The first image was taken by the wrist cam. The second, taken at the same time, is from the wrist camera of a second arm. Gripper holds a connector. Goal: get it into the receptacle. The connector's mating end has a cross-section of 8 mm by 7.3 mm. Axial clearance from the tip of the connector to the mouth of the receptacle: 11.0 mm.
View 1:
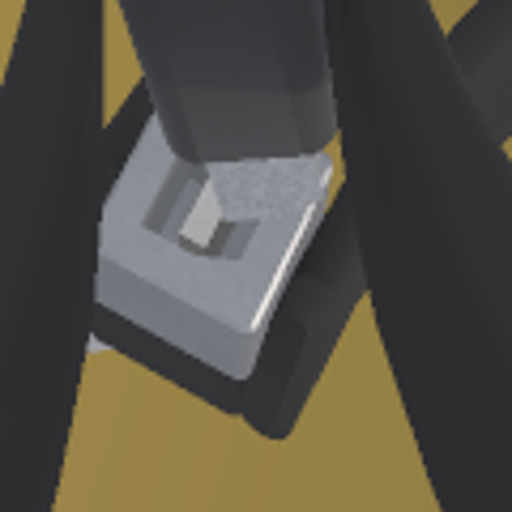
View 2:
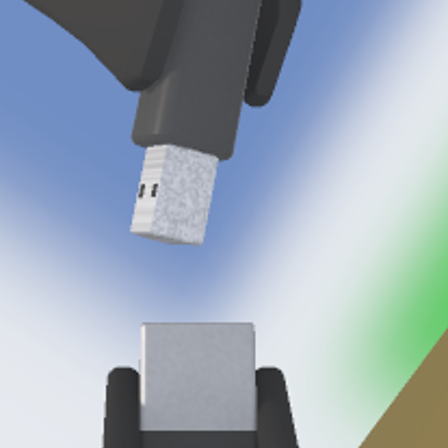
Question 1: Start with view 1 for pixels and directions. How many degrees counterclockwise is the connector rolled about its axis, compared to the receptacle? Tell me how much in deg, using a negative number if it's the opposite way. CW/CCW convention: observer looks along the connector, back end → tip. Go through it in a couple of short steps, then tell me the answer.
Across its tip, its midline runs from (223, 169) to (322, 162)
Matched to the receptacle, that would run from (228, 146) to (317, 186)
So it's rolled about 29° counterclockwise
Answer: 29

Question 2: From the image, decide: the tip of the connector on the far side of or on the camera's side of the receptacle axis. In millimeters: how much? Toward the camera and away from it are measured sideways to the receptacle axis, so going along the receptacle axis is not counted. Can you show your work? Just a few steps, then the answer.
View 1: tip at (272, 165), receptacle at (211, 199)
View 2: tip at (163, 239), receptacle at (195, 324)
Let g be the gap along the axis, d the offset away from view 1's camera, and s the offset to the right in view 1
s ≈ 4.2 mm
In view 1 it looks 2.7 mm out along the axis: 0.31 g + 0.95 d - 0.03 s = 2.7
In view 2 it looks 11.0 mm out along the axis: 1.0 g + 0.04 d + 0.02 s = 11.0
Solving: g = 10.9 mm, d = -0.6 mm
Answer: Camera's side, 0.6 mm

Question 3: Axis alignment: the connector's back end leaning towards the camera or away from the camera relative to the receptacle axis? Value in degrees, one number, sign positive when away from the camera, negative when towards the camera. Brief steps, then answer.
Tip at (272, 165)
20 mm back along its center line: (235, 36)
If it were straight, that would be at (285, 63)
The difference has a component of 22.5 px away from the camera
At about 14.52 px/mm, that's 22.5 / 14.52 = 1.5 mm
Its back end leans asin(1.5 / 20) = 4° that way, so its tip points towards the camera
Answer: 4

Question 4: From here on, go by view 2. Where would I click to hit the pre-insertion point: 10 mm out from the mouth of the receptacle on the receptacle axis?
(195, 247)

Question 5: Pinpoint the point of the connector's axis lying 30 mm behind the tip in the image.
(205, 24)

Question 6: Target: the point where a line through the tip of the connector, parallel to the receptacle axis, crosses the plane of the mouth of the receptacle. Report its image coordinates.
(163, 324)

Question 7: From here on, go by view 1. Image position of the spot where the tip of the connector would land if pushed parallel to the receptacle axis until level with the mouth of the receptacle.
(265, 215)

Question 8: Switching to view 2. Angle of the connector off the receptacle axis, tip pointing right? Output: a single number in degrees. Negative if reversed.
-11

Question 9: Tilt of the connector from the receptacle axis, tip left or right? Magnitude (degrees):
Left, 11°
